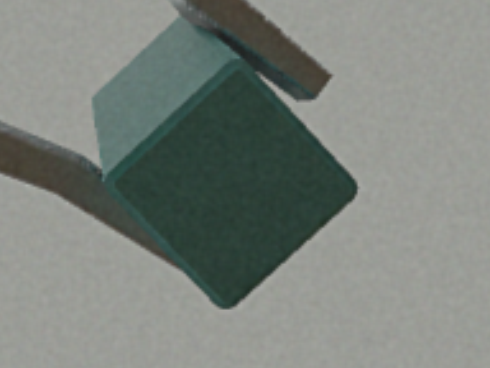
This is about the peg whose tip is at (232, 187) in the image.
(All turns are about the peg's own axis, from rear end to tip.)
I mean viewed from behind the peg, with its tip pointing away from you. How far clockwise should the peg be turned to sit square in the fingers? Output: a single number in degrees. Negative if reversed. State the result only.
10
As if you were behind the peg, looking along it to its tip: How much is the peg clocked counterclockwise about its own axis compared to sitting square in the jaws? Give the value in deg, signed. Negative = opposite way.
10
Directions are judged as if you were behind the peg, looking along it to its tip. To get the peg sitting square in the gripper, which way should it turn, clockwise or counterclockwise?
Clockwise
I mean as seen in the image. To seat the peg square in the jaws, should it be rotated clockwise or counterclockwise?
Counterclockwise
